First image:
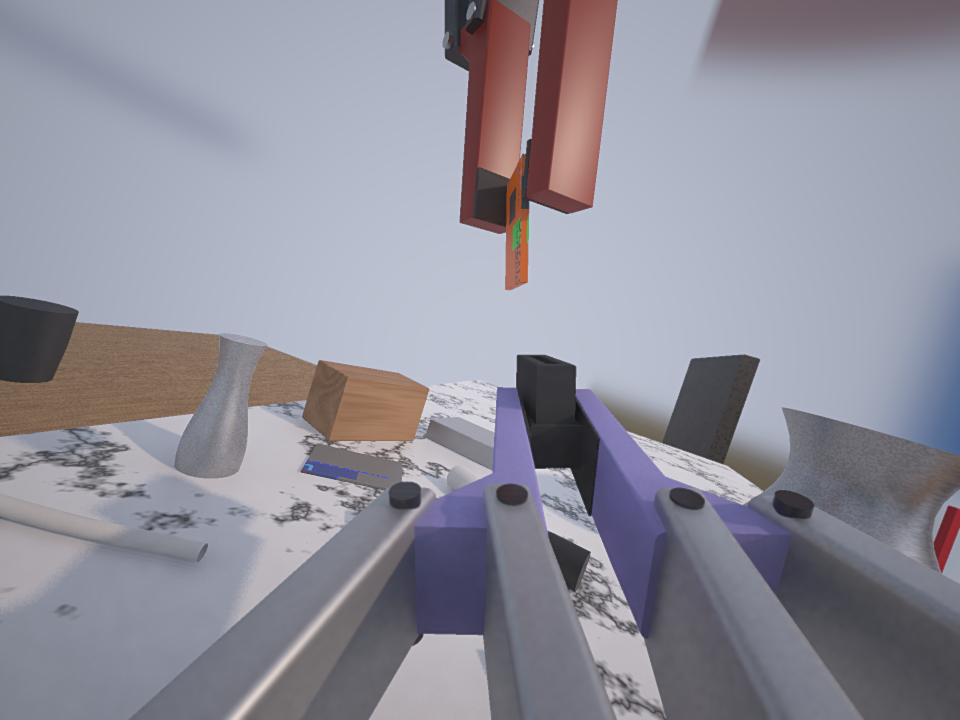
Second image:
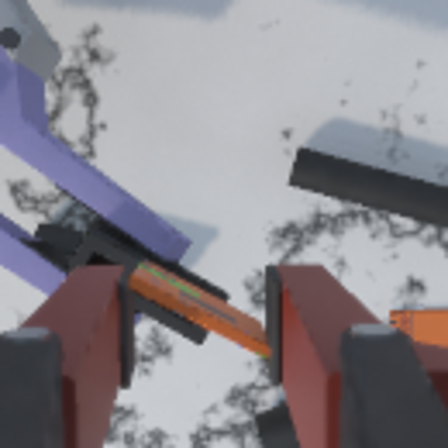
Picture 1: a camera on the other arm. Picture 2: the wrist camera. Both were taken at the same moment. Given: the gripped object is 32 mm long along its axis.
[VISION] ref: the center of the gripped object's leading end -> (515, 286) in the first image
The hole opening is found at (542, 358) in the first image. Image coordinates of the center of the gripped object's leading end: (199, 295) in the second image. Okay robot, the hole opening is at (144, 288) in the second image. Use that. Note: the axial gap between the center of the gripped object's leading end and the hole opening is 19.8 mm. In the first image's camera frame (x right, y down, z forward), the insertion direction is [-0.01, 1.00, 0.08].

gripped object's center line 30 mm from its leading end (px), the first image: (517, 178)
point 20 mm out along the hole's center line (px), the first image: (544, 283)
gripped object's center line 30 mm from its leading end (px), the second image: (200, 315)
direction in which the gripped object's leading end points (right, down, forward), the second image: [0.00, -0.11, 0.99]
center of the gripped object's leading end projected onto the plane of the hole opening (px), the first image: (514, 355)
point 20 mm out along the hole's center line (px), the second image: (138, 299)

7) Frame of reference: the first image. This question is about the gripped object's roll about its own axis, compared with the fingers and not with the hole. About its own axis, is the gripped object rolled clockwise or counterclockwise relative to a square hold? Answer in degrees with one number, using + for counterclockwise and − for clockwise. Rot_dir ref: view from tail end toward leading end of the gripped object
-29

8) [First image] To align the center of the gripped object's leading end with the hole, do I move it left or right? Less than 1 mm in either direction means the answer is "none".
right

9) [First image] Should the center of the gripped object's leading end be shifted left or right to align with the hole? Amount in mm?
right, 7.8 mm
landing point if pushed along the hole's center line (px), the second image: (199, 285)

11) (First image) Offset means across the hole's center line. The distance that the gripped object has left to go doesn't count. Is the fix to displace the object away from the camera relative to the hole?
No

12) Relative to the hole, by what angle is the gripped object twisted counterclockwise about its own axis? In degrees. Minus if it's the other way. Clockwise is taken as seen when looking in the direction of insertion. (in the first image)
2

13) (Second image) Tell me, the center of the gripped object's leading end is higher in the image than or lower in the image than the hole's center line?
higher

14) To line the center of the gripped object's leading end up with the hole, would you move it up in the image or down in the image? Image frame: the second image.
down

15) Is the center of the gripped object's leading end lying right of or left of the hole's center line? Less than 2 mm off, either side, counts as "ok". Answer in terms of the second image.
right

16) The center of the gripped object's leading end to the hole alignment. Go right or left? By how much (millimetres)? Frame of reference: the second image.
left, 11.3 mm
